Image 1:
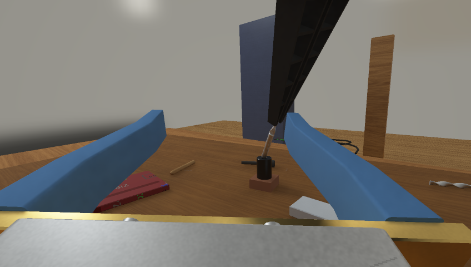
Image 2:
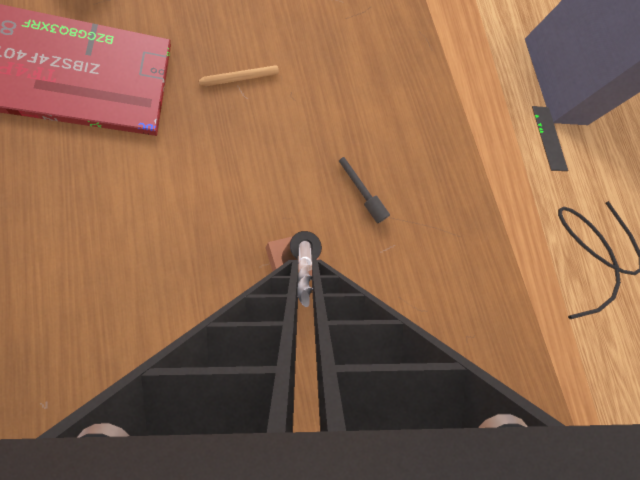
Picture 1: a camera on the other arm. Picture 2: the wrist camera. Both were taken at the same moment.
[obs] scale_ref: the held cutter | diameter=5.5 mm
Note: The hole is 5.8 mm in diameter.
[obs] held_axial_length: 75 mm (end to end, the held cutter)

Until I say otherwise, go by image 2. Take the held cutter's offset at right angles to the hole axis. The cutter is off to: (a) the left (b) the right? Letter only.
a
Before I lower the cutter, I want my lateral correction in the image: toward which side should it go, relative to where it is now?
The right.
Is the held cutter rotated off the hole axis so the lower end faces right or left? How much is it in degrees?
Right, 11 degrees
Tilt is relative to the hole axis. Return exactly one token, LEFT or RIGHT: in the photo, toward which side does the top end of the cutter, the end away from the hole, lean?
LEFT
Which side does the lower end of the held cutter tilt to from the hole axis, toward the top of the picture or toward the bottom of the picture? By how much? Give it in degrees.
Up, 29 degrees
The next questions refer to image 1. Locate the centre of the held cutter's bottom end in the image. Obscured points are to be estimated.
[263, 156]
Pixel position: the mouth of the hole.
[264, 157]
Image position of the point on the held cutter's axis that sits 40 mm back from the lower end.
[273, 128]
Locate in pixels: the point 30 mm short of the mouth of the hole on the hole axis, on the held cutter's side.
[263, 130]
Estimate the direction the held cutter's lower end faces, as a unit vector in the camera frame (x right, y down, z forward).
[-0.15, 0.74, 0.65]
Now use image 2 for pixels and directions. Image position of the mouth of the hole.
[306, 246]
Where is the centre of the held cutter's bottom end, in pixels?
[304, 246]
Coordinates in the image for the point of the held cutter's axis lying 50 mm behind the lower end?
[305, 275]
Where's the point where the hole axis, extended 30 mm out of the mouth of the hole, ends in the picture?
[323, 225]
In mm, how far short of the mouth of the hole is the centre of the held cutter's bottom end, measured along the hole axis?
1.3 mm
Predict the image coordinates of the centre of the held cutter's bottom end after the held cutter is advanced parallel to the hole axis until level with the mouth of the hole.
[304, 247]
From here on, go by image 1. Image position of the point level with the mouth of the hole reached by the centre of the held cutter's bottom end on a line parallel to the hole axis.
[263, 157]
